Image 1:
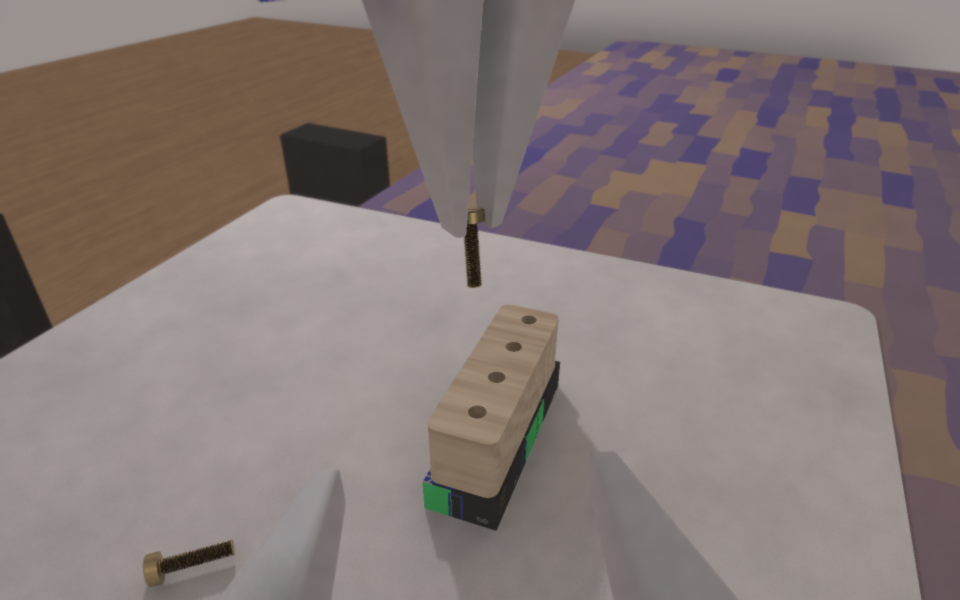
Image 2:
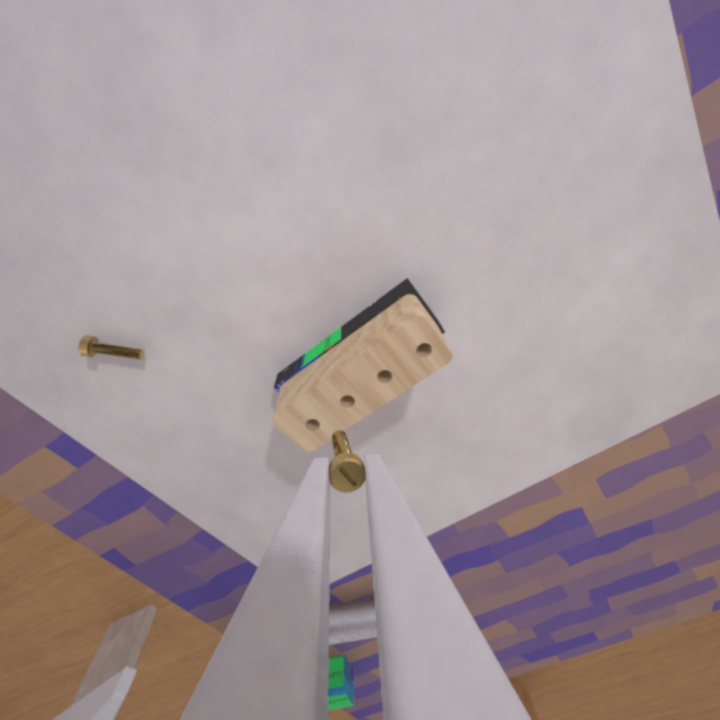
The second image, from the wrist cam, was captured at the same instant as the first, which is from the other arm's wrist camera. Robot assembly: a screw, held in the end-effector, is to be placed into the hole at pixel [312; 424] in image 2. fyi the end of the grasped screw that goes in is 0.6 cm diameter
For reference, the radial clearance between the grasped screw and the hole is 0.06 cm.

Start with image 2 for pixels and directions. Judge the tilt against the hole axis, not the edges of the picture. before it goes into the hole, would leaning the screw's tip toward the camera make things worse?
no
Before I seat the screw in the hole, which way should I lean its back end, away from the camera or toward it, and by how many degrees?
Away from the camera, by 17 degrees.
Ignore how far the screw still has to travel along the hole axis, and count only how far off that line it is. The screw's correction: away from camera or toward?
Away from the camera.
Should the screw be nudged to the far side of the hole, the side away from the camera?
Yes
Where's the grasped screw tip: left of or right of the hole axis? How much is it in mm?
Right, 12 mm
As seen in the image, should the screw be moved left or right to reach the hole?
Left
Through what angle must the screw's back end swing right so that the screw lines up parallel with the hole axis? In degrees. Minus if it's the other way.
-4
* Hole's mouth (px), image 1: [477, 411]
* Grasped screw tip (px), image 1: [474, 286]
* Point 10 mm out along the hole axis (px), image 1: [477, 391]
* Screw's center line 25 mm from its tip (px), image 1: [469, 221]
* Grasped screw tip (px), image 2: [339, 437]
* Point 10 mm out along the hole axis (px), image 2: [311, 438]
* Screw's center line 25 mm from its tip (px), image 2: [346, 469]
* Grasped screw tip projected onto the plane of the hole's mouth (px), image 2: [339, 382]
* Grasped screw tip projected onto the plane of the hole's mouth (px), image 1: [475, 365]
